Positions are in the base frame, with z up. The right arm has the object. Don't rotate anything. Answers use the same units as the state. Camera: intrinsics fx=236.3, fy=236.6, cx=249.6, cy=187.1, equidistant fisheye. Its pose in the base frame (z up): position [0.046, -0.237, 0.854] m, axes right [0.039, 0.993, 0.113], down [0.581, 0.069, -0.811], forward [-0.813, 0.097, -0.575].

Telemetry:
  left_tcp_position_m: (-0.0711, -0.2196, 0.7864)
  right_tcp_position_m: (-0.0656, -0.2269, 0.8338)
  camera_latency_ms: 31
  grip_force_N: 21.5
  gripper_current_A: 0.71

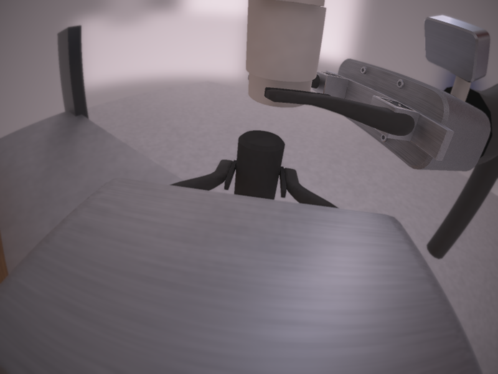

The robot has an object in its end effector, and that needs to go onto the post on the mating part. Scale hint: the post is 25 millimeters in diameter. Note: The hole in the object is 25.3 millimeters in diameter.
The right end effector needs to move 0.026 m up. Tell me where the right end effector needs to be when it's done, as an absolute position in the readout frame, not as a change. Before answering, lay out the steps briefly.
Now at (-0.0656, -0.2269, 0.8338)
Move by (0.0000, 0.0000, 0.0260)
x: -0.0656 + 0.0000 = -0.0656
y: -0.2269 + 0.0000 = -0.2269
z: 0.8338 + 0.0260 = 0.8598
=> (-0.0656, -0.2269, 0.8598)
